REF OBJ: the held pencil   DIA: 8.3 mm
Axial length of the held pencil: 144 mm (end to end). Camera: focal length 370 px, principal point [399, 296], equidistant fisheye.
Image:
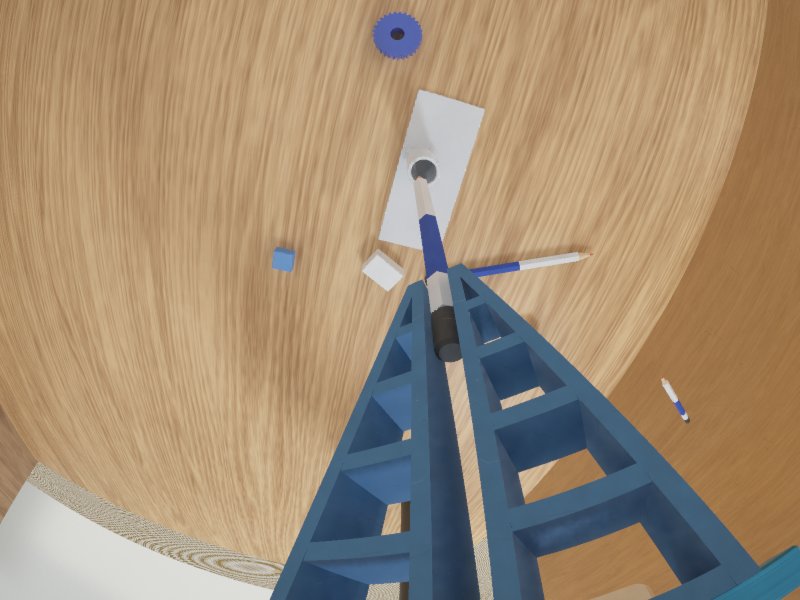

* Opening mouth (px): [423, 172]
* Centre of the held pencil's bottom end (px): [419, 176]
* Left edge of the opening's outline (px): [411, 171]
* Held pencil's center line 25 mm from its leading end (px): [421, 190]
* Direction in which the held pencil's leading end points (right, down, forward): [-0.01, -0.57, 0.82]
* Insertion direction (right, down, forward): [0.02, -0.49, 0.87]
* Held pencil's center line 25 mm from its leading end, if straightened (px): [420, 185]
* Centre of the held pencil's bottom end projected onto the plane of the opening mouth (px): [418, 174]
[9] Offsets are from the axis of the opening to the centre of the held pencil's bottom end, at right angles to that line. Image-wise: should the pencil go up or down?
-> Up
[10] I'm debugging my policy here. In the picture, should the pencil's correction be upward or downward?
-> Upward
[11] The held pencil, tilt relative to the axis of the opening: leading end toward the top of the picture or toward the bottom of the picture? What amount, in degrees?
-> 5.2° up
